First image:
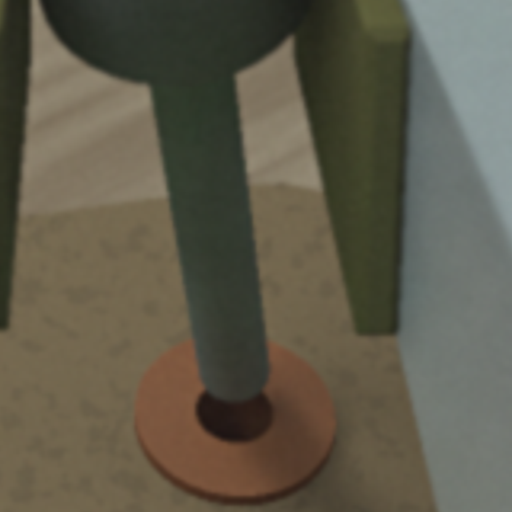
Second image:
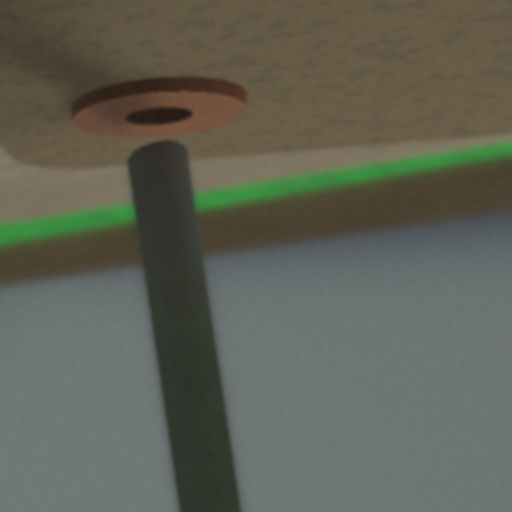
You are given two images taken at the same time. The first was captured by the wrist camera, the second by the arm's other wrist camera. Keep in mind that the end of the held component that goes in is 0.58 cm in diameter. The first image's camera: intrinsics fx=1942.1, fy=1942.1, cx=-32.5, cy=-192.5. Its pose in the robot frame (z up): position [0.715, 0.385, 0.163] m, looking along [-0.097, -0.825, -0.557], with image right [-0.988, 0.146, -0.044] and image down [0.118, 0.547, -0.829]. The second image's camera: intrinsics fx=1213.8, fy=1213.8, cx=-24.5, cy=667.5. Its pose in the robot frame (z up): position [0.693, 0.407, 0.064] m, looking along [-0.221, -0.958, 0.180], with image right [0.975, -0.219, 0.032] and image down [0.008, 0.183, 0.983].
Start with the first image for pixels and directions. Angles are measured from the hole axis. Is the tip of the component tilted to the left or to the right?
The tip is tilted to the right.
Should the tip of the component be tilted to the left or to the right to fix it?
The tip should be tilted to the left.
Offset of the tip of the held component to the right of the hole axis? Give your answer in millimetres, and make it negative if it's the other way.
-0.2
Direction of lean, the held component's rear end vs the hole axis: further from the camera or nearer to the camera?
Nearer
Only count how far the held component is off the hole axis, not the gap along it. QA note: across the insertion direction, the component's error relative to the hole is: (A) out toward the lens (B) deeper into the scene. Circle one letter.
B
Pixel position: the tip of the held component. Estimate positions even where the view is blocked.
(234, 370)
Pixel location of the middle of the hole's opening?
(234, 411)
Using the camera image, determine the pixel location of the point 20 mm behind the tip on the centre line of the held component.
(215, 240)
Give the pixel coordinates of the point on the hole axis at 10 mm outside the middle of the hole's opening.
(238, 327)
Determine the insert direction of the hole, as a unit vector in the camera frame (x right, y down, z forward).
[0.04, 0.83, 0.56]
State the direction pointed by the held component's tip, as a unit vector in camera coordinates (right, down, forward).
[0.17, 0.68, 0.71]
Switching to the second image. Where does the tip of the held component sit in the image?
(156, 153)
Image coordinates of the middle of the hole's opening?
(158, 116)
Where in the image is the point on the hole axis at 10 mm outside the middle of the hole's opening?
(159, 228)
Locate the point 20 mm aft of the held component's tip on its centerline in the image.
(187, 359)
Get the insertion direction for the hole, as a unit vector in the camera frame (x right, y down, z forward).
[-0.03, -0.98, -0.18]
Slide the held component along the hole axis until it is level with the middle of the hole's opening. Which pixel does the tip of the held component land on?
(156, 121)
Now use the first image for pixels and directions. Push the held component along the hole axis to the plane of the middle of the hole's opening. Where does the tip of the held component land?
(233, 394)
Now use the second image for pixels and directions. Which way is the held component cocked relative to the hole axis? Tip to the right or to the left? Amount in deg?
8° left
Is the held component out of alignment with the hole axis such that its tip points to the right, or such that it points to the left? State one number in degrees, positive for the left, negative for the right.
8
